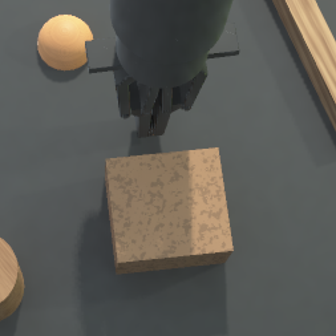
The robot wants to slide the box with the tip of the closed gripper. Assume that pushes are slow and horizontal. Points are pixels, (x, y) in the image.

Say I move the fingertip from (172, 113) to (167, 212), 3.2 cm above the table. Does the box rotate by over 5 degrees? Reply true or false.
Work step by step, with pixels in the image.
In the image, it goes mostly down.
The center of mass is at (166, 211). Projected to the push's height, it's at (167, 207).
The push's line passes through the center of mass.
Pushing down, through the center of mass, slides it with almost no turn.
Answer: false
